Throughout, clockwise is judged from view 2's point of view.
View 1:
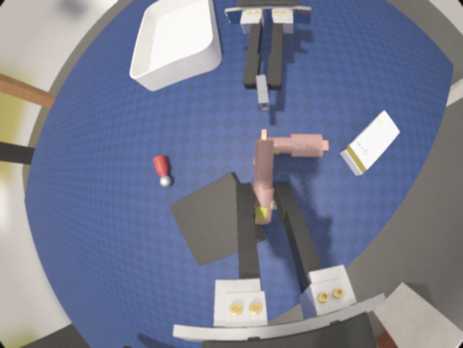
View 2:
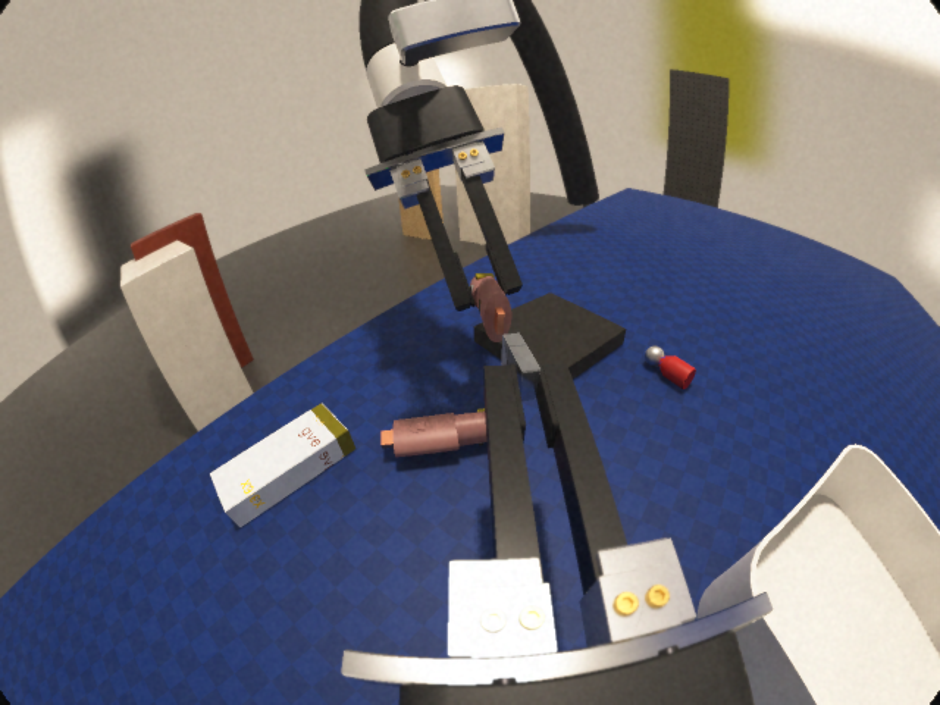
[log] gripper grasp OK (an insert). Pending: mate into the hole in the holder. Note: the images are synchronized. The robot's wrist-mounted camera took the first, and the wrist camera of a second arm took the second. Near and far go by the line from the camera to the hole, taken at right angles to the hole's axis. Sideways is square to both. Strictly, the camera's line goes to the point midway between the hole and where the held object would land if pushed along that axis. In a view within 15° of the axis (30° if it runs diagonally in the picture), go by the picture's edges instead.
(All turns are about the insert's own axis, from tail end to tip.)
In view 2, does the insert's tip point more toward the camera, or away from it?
Toward

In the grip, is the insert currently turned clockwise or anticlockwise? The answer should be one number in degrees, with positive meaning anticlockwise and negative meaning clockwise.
-18
